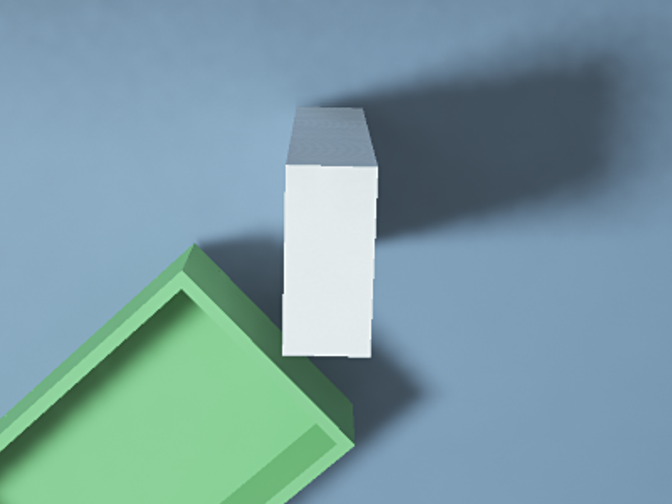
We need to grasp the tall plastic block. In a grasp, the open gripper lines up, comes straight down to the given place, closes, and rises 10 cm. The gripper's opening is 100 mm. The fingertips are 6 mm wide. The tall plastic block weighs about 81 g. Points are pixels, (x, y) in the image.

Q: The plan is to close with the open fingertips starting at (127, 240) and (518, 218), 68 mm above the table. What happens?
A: It's held firmly, and lifts cleanly.
